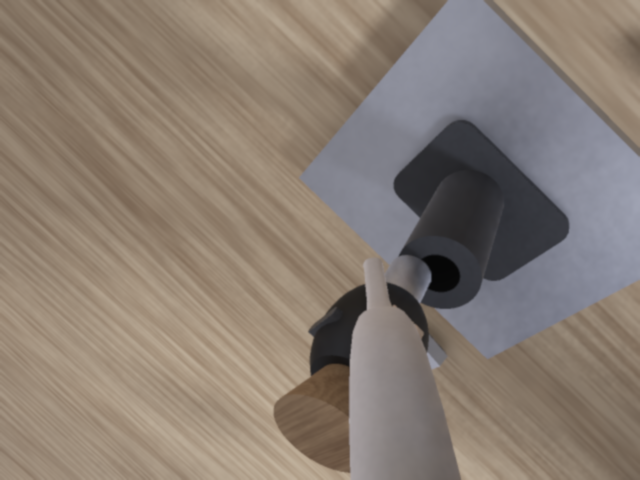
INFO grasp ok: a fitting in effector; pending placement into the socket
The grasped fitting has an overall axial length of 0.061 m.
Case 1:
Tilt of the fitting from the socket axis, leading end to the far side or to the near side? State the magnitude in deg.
5° to the near side
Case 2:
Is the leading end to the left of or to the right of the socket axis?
left
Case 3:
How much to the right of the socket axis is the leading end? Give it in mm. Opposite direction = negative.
-7
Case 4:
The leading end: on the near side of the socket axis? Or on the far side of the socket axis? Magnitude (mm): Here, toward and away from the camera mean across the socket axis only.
2 mm to the far side
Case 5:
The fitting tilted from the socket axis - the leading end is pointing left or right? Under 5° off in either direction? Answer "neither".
neither
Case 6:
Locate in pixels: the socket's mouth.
(437, 273)
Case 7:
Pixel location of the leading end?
(410, 272)
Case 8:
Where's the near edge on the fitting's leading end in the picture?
(417, 257)
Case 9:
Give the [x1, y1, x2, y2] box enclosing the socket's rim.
[415, 254, 460, 292]
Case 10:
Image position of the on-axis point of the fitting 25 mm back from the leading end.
(381, 325)
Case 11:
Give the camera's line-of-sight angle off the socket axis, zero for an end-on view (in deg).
34
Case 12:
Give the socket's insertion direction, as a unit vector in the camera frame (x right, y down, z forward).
[0.41, -0.48, 0.78]
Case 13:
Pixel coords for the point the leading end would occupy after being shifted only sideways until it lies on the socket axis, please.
(436, 276)
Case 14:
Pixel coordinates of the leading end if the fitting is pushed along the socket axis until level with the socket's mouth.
(412, 269)
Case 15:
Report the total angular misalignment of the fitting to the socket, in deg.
5
